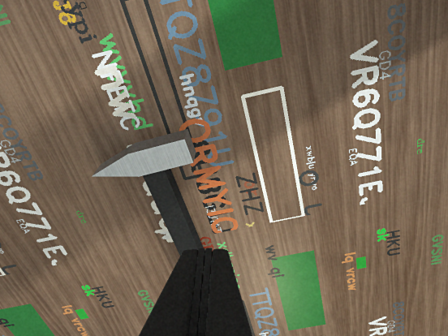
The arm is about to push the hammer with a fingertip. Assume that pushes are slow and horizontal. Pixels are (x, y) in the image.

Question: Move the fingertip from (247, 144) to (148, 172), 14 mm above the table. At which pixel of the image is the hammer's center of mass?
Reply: (156, 166)

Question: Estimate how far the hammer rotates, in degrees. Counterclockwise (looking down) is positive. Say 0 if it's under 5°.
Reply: 0
